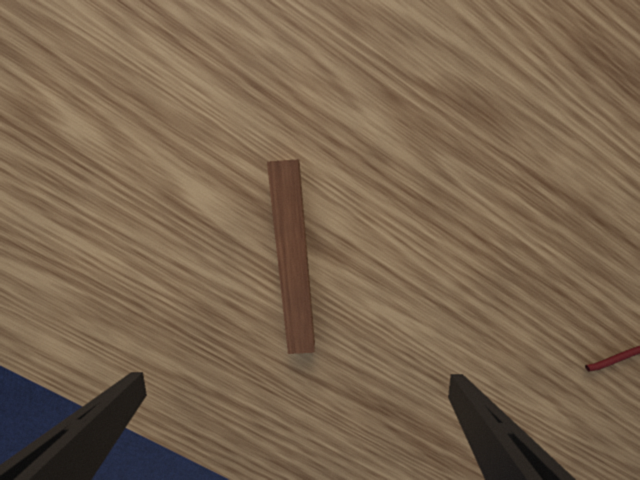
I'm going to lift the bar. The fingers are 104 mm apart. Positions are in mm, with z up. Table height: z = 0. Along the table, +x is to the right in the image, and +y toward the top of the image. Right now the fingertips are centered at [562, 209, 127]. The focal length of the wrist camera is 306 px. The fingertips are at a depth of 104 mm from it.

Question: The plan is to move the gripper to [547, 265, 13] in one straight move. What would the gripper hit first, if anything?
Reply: Nothing
